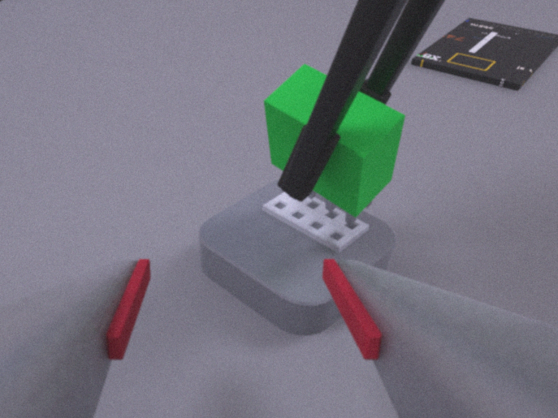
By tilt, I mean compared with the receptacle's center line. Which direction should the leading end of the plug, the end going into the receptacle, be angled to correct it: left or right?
left

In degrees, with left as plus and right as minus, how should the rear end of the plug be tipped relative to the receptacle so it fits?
-4°

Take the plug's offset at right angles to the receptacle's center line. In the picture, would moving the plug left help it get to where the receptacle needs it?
Yes

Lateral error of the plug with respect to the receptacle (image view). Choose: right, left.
Right

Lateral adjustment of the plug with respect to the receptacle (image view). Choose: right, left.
Left

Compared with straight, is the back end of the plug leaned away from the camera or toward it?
Toward the camera

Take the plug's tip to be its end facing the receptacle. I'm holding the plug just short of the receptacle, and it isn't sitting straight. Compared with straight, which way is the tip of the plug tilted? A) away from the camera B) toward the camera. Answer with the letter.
A

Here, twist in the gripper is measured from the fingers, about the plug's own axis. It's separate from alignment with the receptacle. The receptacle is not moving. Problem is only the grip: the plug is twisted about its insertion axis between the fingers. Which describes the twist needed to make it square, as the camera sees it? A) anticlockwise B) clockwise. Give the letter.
A

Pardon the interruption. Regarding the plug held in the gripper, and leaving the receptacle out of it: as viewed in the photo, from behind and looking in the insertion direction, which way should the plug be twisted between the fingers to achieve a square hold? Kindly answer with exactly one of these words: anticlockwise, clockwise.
anticlockwise

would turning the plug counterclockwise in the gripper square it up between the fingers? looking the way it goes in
yes
